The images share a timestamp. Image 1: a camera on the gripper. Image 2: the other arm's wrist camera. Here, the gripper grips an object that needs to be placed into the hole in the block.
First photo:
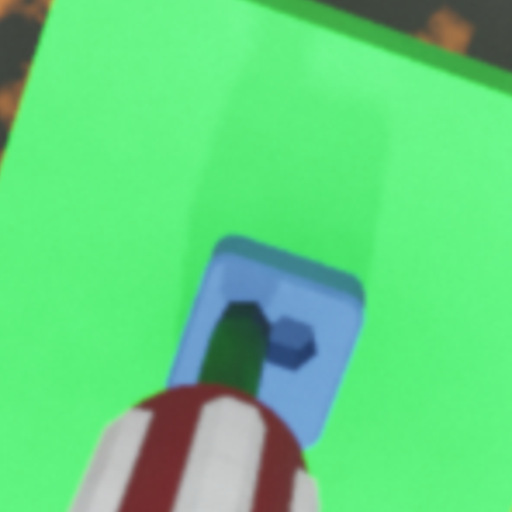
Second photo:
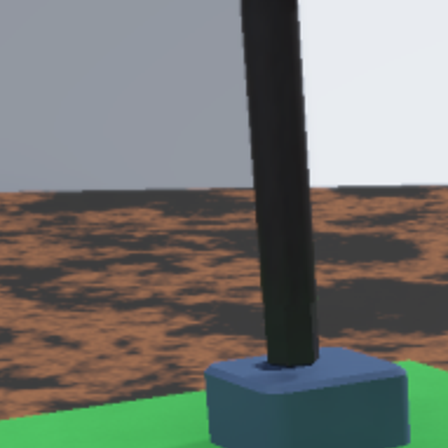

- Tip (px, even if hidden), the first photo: (243, 324)
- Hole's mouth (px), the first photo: (289, 344)
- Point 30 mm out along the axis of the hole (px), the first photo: (276, 416)
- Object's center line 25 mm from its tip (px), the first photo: (228, 381)
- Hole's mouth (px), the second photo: (279, 365)
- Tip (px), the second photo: (294, 363)
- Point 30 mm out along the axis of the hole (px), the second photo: (265, 177)
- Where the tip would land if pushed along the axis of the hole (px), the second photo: (294, 373)
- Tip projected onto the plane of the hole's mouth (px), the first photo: (244, 320)
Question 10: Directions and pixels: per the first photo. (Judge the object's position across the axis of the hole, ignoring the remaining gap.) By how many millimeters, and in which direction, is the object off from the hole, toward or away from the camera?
2.2 mm toward the camera
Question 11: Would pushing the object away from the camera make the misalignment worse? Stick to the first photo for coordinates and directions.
No
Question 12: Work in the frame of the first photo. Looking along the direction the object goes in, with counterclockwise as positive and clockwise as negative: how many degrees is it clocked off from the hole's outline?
20°
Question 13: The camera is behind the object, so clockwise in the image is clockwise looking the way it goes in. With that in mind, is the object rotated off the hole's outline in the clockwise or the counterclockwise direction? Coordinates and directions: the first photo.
It's rotated off in the counterclockwise direction.
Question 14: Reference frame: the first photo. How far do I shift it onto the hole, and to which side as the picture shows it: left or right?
7.3 mm to the right
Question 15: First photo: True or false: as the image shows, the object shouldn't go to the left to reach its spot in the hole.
True
